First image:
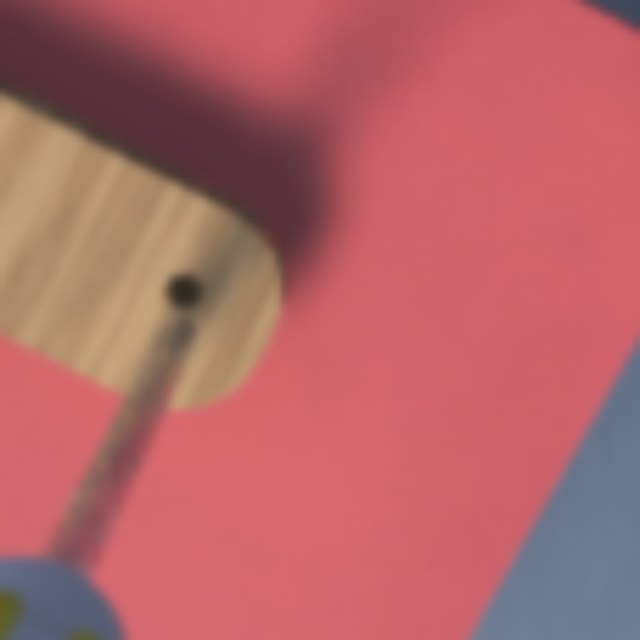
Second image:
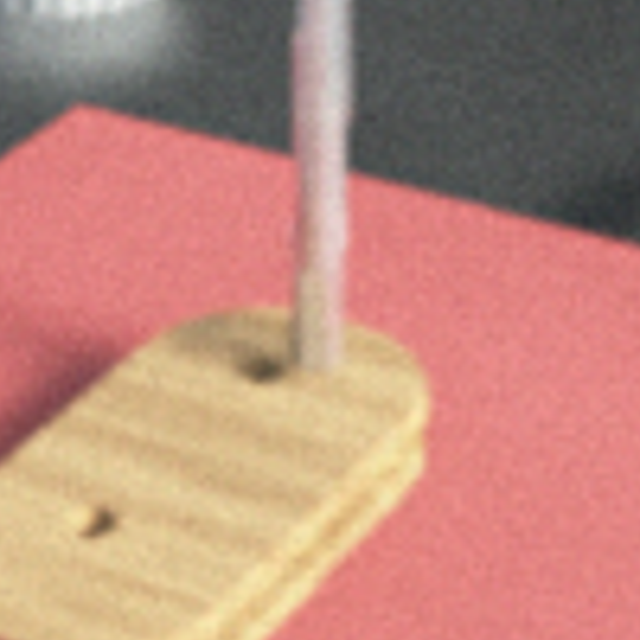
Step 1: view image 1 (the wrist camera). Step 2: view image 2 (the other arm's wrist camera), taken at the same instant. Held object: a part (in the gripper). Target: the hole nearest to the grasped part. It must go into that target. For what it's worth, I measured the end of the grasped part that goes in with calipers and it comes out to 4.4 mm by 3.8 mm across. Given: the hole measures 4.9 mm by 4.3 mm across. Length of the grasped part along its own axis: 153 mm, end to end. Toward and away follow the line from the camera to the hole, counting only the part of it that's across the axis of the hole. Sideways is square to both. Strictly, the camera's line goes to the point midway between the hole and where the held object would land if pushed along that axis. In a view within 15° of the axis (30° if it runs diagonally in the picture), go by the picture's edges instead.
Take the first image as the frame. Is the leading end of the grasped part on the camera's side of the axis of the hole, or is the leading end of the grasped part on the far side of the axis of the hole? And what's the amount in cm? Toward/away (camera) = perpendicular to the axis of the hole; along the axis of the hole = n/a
far side, 0.45 cm
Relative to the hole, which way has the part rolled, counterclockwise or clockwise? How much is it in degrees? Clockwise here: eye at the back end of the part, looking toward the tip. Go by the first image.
Unclear from this view: probably between 3° clockwise and 31° counterclockwise. A closer look or another angle would help.
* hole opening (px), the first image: (183, 291)
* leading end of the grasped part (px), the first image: (180, 334)
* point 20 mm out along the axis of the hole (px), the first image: (156, 341)
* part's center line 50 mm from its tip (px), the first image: (99, 498)
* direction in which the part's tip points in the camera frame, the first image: [-0.02, -0.17, 0.99]
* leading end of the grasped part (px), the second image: (315, 363)
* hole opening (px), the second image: (259, 371)
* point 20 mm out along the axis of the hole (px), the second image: (262, 164)
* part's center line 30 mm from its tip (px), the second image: (322, 47)
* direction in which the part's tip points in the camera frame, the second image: [0.01, 0.92, 0.40]
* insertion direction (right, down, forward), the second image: [0.01, 0.92, 0.40]
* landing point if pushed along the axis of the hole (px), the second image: (315, 374)
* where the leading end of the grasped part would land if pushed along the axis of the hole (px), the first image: (181, 332)
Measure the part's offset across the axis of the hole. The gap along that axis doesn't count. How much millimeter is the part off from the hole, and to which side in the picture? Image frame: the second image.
4.8 mm to the right
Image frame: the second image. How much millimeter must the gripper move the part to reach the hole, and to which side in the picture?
4.8 mm to the left
